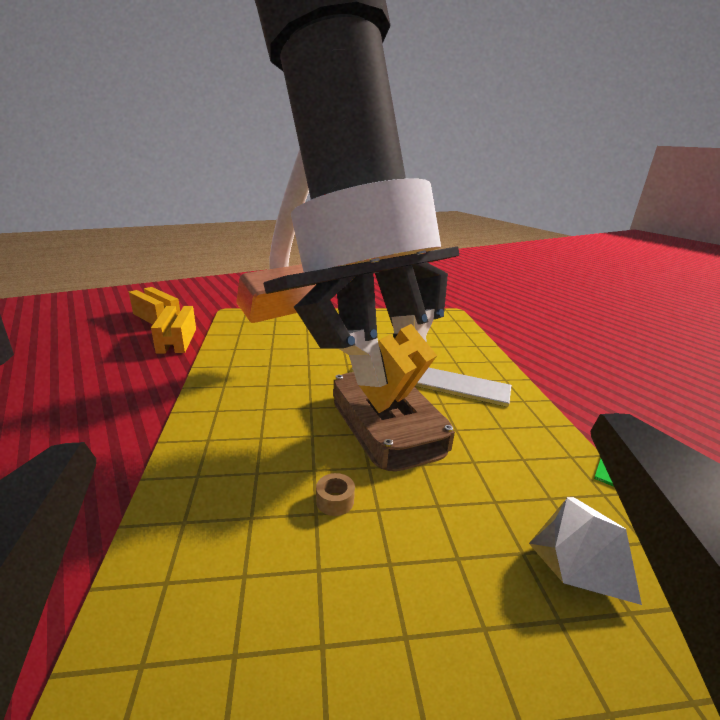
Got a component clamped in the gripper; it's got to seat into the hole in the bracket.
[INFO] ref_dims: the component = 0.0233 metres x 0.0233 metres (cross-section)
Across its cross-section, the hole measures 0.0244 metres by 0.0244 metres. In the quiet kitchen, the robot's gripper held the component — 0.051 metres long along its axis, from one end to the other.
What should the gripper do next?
Tilt the component's rear end 14 degrees to the left and 30 degrees further from the camera, pivoting on its tip. Twist it 17 degrees clockwise, as seen from its rear end. Shift the component 6.3 mm to the right and 1.4 mm nearer to the camera. Then slide it straight in.

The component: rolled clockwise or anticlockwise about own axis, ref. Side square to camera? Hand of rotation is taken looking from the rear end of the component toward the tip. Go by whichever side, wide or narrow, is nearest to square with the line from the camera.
clockwise

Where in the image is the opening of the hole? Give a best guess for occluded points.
(390, 405)

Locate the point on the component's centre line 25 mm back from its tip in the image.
(394, 371)

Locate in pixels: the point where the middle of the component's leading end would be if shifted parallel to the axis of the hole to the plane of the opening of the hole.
(381, 403)
